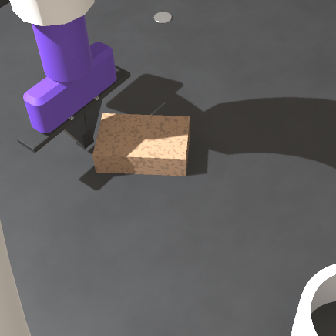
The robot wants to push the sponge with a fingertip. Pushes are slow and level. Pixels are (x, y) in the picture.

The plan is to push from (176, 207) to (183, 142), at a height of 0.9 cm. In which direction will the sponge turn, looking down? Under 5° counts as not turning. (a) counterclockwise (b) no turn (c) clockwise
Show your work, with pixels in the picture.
In the picture, it goes mostly up.
The center of mass is at (143, 144).
The push's line passes right of the center of mass.
Pushing up, right of the center of mass, turns it counterclockwise.
Answer: a
